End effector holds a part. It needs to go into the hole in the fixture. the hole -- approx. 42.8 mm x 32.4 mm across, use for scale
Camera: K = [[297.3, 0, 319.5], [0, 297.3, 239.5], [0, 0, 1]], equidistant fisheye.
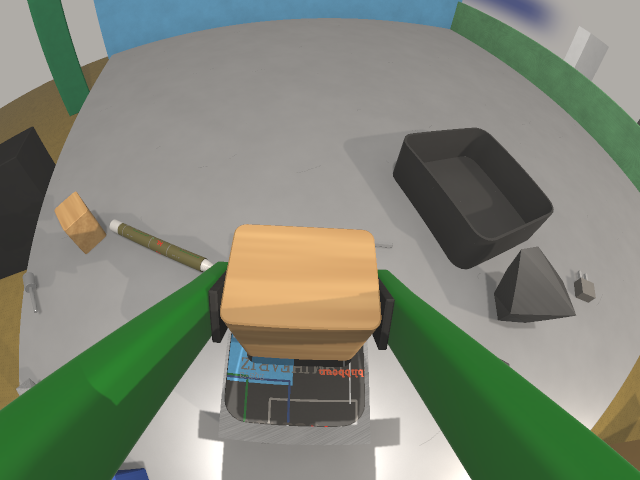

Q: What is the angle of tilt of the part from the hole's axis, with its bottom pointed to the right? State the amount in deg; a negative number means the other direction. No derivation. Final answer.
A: 0

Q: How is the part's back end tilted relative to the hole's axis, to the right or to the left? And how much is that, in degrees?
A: 0°

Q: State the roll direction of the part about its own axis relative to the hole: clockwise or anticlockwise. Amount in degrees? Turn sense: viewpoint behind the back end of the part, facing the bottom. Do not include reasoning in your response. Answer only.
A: 0°

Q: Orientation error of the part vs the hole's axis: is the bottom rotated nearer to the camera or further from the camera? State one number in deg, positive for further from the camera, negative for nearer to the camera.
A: 0
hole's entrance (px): [300, 328]
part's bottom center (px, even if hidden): [300, 320]
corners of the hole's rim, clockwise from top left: [253, 290], [349, 294], [352, 366], [245, 362]
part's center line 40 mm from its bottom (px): [302, 273]
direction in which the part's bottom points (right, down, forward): [-0.07, 0.56, 0.83]
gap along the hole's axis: 10 mm
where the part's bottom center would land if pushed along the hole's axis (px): [300, 328]
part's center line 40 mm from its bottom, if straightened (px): [303, 273]
